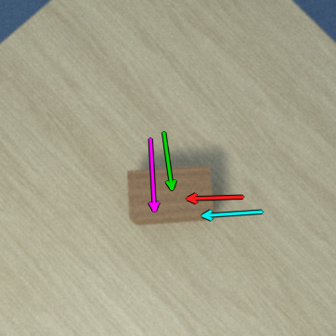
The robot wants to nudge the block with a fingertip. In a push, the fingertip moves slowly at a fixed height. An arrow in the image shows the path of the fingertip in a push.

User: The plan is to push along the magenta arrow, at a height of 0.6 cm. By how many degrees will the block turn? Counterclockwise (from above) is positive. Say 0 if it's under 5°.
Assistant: 51
